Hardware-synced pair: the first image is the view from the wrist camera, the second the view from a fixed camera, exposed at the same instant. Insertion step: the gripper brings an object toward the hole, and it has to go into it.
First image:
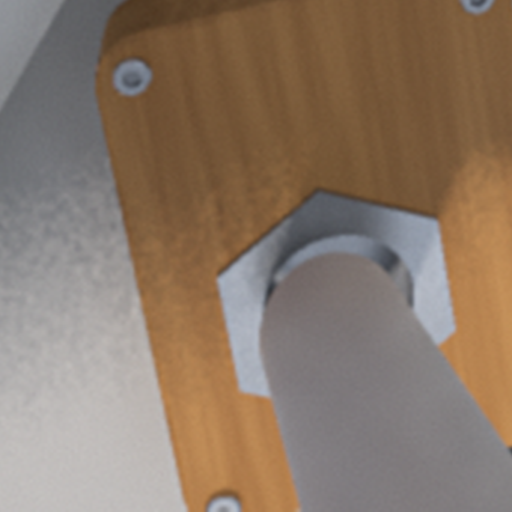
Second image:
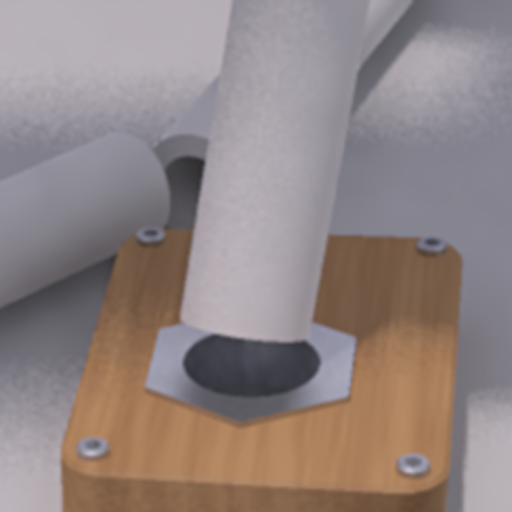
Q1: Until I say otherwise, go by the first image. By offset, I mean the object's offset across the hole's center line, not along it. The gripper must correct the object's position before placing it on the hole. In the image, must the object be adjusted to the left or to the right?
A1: To the right
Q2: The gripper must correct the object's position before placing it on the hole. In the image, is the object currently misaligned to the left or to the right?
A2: To the left
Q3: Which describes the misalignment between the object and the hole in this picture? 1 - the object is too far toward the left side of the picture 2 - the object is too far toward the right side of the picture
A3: 1
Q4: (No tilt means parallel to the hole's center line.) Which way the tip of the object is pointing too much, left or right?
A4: It points too much to the left.
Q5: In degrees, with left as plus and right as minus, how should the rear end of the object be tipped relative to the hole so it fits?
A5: +6°
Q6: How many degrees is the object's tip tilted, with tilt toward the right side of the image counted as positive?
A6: -6°
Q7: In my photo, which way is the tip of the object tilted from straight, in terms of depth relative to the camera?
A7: Away from the camera
